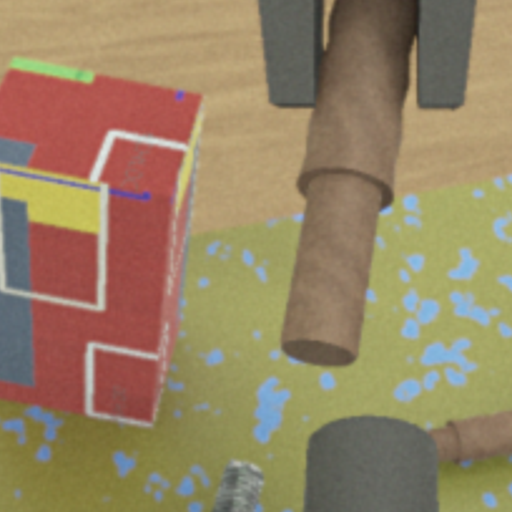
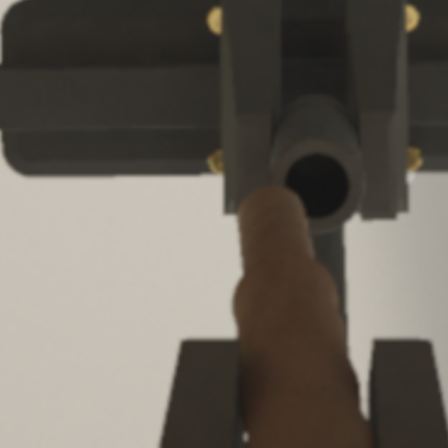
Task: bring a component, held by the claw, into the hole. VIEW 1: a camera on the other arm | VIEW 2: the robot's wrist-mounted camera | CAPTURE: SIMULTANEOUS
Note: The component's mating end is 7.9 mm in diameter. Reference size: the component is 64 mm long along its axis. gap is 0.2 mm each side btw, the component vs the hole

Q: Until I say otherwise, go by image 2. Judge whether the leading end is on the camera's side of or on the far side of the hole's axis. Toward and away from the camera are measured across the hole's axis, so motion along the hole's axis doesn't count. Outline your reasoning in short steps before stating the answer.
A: Image 2: leading end at [270, 215], hole at [316, 185]
Image 1: leading end at [318, 353], hole at [372, 443]
Let g be the gap along the axis, d the offset away from image 2's camera, and s the offset to the right in image 2
s ≈ -5.5 mm
In image 2 it looks 3.2 mm out along the axis: 0.28 g + 0.96 d + 0.07 s = 3.2
In image 1 it looks 8.1 mm out along the axis: 0.91 g + 0.42 d + 0.02 s = 8.1
Solving: g = 8.4 mm, d = 1.3 mm
Answer: far side
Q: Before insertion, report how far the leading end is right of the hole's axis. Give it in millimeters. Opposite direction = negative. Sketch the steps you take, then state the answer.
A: Leading end at [270, 215], hole at [316, 185]
Gap along the axis ≈ 8.5 mm
Pushed straight in, it lands at [272, 193]
Its miss has a component of 43.7 px left
Scale that way ≈ 8.0 px/mm
Offset = 43.7 / 8.0 = 5.5 mm
Answer: -5.5
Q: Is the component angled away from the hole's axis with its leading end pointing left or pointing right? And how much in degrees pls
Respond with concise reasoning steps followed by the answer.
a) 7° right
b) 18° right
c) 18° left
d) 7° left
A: Leading end at [270, 215]
30 mm back along its center line: [297, 379]
If it were straight, that would be at [258, 324]
The difference has a component of 41.2 px right
At about 11.21 px/mm, that's 41.2 / 11.21 = 3.7 mm
Its rear end leans asin(3.7 / 30) = 7° that way, so its leading end points left
Answer: d
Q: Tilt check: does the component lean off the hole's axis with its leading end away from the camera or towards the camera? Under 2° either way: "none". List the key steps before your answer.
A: If it were straight, the component would be seen about 18° from end-on
It's seen about 28° from end-on
Its rear end leans 28 - 18 = 10° away from the camera, so its leading end points towards the camera
Answer: towards
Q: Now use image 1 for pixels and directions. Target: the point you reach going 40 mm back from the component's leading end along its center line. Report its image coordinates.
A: [372, 24]
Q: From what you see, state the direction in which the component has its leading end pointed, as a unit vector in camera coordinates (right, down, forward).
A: [-0.14, 0.81, -0.57]
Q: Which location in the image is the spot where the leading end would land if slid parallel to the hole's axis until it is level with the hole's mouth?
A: [313, 437]
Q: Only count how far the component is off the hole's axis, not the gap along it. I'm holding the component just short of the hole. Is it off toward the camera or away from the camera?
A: It's off toward the camera.
